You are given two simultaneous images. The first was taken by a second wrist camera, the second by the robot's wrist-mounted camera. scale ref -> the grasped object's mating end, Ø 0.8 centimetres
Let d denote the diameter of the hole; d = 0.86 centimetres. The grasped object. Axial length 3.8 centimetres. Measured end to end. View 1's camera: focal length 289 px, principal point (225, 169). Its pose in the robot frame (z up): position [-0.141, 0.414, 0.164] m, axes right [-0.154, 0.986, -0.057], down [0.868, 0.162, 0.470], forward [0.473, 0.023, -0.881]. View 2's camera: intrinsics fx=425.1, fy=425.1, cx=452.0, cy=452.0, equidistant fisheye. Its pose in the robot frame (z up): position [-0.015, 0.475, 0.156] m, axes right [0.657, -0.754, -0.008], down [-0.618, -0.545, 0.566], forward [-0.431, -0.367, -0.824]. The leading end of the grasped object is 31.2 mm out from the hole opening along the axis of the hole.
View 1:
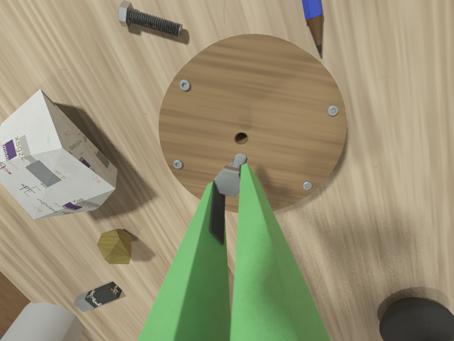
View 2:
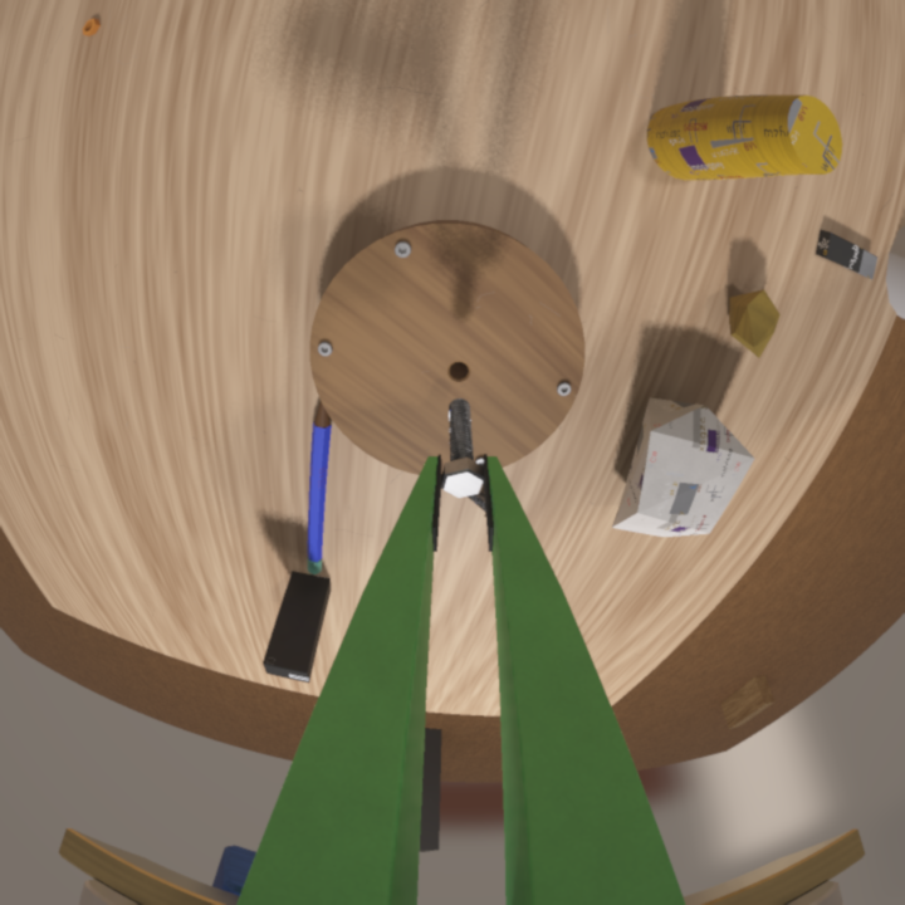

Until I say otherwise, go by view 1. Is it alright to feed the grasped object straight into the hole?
Not yet. Tilt the grasped object's tail end 8 deg to the right and 10 deg away from the viewer, pivoting on its tip. Then guide it straight in.
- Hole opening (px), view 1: (241, 139)
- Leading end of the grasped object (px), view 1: (240, 159)
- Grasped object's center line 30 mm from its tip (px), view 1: (231, 177)
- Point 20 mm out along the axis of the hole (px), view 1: (241, 151)
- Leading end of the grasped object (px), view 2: (459, 405)
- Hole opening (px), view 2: (458, 371)
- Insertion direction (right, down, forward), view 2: [0.01, -0.57, 0.82]
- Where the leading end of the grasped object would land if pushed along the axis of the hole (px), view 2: (458, 372)
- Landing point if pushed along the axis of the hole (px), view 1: (241, 138)

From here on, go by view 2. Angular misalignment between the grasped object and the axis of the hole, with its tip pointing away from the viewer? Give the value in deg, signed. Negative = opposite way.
-12

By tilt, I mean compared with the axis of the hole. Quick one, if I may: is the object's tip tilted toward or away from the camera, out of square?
Toward
